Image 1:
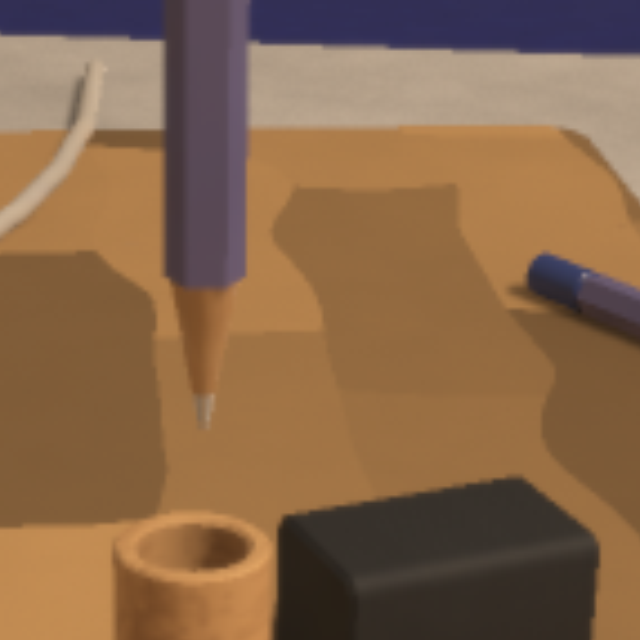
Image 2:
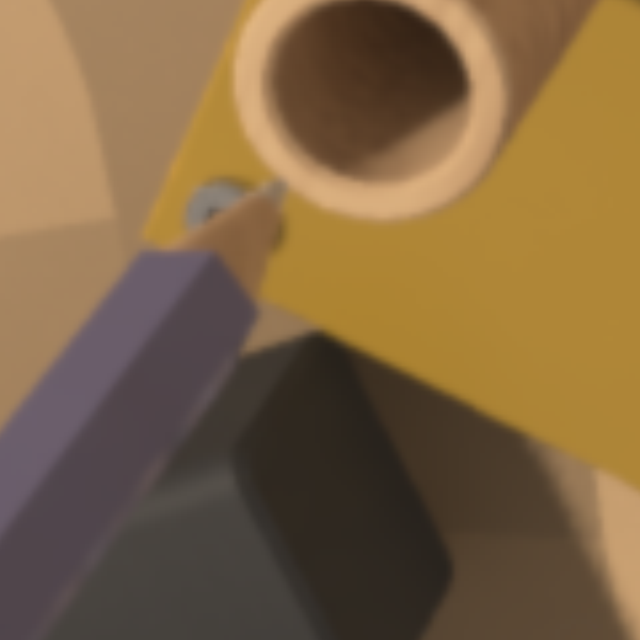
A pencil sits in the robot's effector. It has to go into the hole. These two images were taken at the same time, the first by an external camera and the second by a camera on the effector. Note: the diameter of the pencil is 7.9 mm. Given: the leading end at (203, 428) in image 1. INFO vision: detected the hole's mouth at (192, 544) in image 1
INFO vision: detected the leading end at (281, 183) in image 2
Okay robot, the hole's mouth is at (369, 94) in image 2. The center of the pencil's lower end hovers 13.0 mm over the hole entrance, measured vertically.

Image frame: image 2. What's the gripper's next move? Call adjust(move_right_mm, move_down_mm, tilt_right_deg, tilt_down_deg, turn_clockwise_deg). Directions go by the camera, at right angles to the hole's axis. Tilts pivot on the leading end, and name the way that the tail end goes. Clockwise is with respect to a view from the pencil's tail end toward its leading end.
adjust(1.1, 0.0, 0, 0, 0)
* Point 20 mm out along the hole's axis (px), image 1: (192, 361)
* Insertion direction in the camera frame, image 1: [-0.02, 0.88, 0.47]
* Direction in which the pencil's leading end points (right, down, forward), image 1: [-0.02, 0.88, 0.47]
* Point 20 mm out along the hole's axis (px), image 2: (261, 242)
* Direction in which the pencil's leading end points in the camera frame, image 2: [0.45, -0.49, 0.75]
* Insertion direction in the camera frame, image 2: [0.45, -0.49, 0.75]
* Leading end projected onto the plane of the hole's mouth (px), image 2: (350, 90)
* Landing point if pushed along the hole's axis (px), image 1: (203, 545)

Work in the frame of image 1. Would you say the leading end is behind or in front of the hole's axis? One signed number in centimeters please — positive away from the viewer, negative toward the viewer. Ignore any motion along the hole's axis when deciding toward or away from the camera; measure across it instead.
-0.02
